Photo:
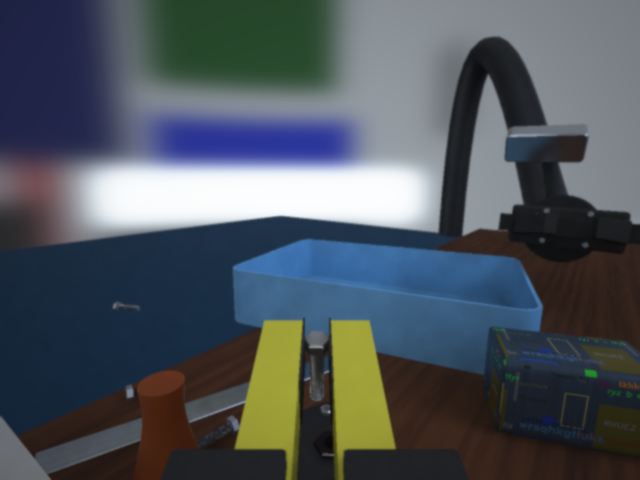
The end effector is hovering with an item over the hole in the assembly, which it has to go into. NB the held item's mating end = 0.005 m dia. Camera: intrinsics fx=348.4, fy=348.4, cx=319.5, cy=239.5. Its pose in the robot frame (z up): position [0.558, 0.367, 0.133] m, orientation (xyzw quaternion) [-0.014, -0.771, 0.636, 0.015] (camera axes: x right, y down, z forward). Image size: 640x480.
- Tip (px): (317, 395)
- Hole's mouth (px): (332, 442)
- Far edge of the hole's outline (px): (331, 435)
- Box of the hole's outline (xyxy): [323, 435, 340, 448]
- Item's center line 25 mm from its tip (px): (316, 339)
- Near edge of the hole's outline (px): (332, 448)
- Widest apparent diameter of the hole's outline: 17 px
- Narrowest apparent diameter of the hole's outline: 13 px
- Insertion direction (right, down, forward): [0.00, 0.98, 0.19]
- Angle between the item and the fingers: 90°
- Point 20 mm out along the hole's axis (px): (332, 392)
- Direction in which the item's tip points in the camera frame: [0.00, 0.91, 0.42]
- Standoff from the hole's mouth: 19 mm
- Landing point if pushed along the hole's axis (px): (316, 442)
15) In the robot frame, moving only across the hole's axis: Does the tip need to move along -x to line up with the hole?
Yes
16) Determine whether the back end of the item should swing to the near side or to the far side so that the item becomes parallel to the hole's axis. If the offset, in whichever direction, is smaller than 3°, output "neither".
Far side
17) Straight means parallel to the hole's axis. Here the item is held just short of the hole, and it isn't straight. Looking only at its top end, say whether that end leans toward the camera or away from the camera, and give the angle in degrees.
Toward the camera, 14°
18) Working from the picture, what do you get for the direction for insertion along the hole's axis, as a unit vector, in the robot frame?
[0.00, 0.00, -1.00]
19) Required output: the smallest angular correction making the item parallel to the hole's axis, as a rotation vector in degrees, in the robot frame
[14, -1, 0]
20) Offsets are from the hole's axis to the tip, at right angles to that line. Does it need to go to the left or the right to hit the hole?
right
